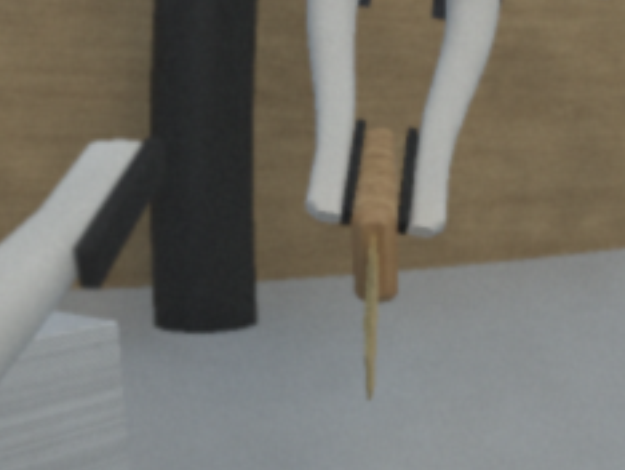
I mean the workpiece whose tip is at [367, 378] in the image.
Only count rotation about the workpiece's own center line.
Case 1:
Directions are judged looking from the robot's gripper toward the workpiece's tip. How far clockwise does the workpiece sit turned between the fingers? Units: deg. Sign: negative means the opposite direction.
11
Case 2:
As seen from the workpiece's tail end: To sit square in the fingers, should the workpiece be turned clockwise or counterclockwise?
Counterclockwise
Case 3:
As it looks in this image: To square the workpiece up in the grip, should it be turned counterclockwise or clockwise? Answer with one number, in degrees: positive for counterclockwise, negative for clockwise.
-11
